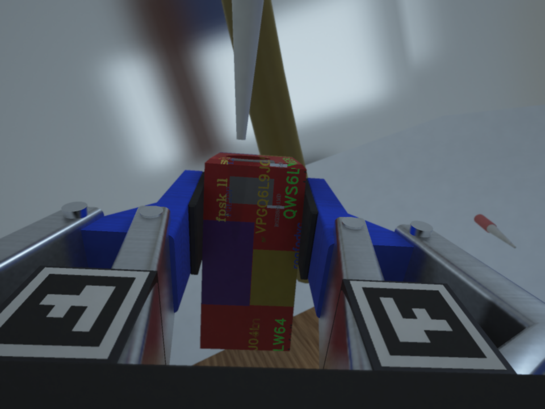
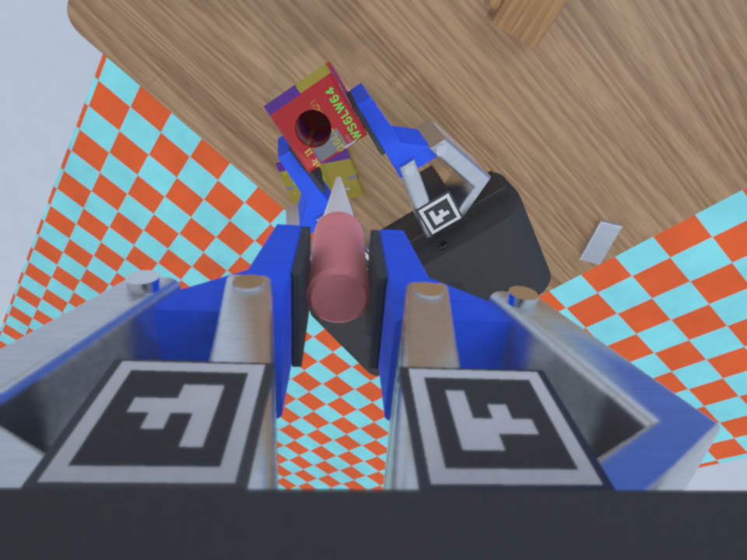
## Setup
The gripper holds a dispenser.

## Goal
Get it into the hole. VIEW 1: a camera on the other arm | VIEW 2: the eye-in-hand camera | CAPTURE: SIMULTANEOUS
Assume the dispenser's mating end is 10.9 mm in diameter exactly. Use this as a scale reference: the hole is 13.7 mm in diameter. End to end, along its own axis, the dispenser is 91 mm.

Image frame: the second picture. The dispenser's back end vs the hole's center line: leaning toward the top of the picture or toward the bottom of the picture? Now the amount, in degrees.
down, 1 degree
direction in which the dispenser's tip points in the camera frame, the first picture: [-0.07, 0.97, 0.24]
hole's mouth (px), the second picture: [313, 128]
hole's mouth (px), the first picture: [248, 157]
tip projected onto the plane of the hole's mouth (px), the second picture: [338, 175]
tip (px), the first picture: [241, 139]
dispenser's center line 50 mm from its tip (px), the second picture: [338, 226]
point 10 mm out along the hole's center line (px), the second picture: [311, 133]
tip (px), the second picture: [338, 179]
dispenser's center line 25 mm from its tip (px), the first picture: [246, 26]

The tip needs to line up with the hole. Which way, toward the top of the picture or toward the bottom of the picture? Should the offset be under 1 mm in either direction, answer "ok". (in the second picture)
up
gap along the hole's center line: 0.58 cm
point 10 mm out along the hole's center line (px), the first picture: [250, 123]
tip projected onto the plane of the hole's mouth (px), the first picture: [239, 163]

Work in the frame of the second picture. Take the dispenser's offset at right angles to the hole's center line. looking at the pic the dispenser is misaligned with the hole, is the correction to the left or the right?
to the left

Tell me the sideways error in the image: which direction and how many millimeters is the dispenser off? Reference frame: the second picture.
Right, 8.9 mm

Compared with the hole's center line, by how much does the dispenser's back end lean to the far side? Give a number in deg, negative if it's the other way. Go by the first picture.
-1
